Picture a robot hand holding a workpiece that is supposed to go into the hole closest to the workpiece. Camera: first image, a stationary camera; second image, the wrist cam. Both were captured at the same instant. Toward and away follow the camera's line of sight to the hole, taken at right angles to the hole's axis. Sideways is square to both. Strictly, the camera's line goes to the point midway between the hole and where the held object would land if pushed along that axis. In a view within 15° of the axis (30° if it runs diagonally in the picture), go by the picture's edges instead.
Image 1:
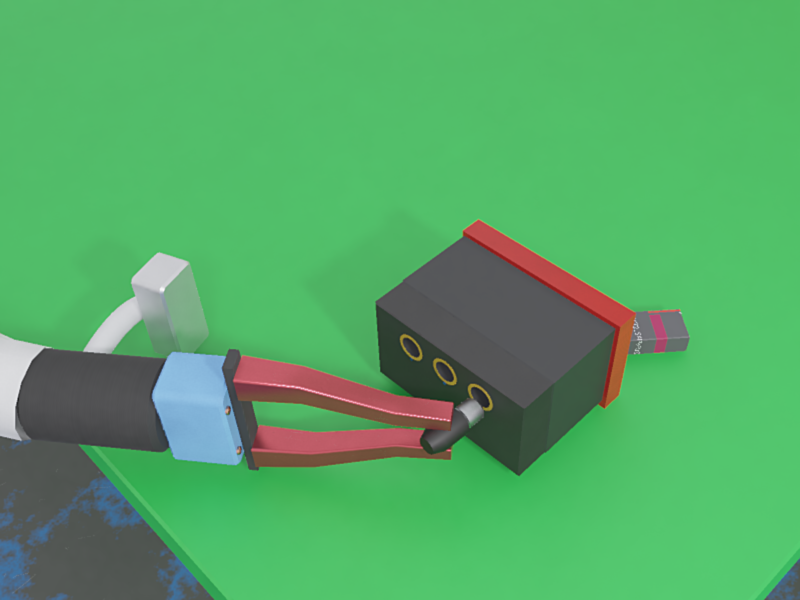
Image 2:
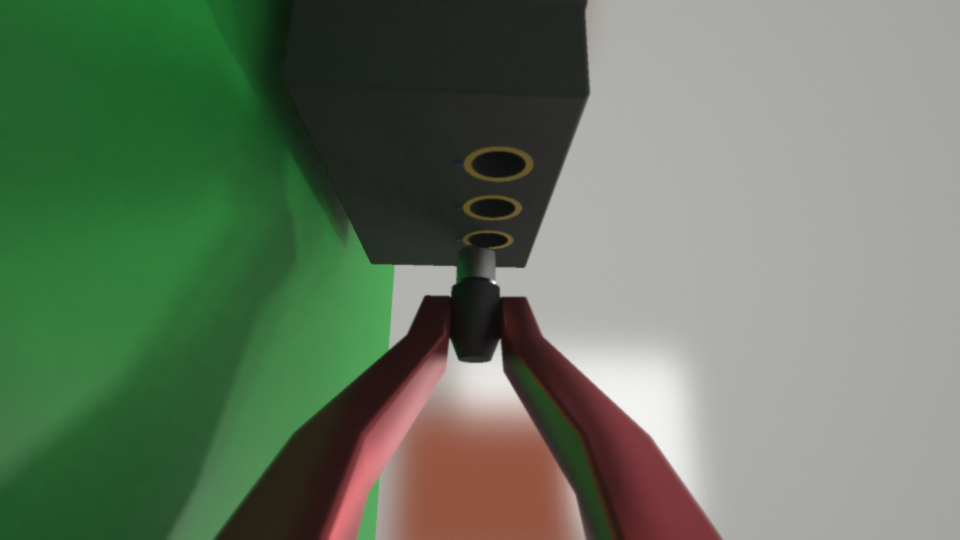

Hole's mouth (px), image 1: [480, 397]
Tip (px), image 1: [477, 406]
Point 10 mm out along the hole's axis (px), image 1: [467, 408]
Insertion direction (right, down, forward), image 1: [0.71, -0.52, 0.48]
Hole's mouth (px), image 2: [488, 240]
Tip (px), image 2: [476, 249]
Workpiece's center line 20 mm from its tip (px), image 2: [475, 306]
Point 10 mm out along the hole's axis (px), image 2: [487, 268]
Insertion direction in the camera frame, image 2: [0.01, -0.95, 0.31]
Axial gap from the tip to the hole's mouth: 3 mm
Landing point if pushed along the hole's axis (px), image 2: [476, 240]
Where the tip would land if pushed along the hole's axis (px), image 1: [481, 402]

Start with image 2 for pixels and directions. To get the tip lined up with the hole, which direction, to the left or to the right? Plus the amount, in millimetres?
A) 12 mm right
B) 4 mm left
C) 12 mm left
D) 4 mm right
D

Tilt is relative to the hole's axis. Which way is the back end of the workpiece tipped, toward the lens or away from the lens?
Toward the lens

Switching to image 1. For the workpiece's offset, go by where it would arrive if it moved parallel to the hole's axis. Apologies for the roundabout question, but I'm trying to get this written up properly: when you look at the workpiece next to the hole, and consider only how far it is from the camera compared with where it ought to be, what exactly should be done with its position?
Move it closer to the camera

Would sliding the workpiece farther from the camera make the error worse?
Yes
